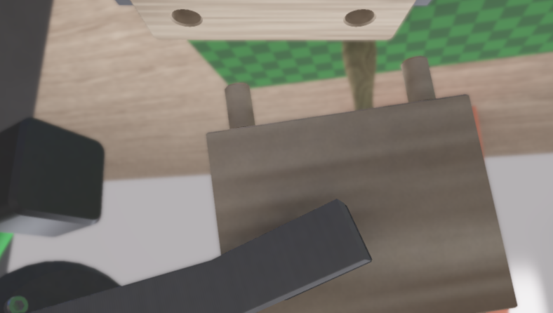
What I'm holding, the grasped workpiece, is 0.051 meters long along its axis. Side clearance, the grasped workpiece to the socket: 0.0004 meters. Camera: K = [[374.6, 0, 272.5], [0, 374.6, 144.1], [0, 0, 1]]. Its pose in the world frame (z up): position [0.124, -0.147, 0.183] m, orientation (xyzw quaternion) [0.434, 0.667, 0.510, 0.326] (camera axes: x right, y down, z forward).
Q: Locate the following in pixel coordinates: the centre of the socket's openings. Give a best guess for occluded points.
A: (272, 18)
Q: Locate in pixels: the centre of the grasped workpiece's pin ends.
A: (325, 72)
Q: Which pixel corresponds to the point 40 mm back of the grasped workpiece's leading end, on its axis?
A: (358, 261)
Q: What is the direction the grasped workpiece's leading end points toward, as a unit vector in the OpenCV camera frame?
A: [-0.15, -0.98, 0.14]
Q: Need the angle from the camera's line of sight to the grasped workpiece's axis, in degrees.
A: 72°
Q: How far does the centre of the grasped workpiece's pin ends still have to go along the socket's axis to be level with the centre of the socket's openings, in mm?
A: 13 mm
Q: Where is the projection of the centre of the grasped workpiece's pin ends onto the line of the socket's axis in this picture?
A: (272, 72)
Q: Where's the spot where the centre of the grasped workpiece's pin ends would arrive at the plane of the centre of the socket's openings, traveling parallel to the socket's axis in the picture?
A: (323, 18)
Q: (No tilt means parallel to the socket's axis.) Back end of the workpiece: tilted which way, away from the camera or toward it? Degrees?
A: Away from the camera, 5°
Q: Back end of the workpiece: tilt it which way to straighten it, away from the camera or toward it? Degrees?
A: Toward the camera, 5°
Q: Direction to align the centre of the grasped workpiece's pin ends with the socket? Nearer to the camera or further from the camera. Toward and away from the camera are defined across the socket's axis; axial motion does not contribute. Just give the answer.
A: nearer
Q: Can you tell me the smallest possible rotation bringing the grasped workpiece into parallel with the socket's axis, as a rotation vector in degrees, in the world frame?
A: [9, 0, 0]
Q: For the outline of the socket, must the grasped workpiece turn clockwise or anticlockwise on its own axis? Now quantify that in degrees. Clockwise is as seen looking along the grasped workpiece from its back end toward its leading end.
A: clockwise, 1°
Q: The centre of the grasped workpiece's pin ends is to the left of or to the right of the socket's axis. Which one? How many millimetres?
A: right, 11 mm
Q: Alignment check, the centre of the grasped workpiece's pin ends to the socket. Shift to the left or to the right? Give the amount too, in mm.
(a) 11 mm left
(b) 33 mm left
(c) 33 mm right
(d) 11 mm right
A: a
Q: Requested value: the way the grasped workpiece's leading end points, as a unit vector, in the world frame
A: [-0.06, -0.18, -0.98]
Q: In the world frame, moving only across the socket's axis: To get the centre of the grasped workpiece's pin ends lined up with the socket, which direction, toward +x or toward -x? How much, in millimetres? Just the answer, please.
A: +x, 4 mm
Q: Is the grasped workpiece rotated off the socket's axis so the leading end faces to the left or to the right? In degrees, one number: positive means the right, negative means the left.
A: -8
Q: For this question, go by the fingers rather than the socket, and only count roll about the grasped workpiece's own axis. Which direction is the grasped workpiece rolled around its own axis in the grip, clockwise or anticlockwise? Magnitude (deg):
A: clockwise, 25°
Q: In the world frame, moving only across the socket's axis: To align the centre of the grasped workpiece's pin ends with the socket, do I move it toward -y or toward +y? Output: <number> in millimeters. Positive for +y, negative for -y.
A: -10
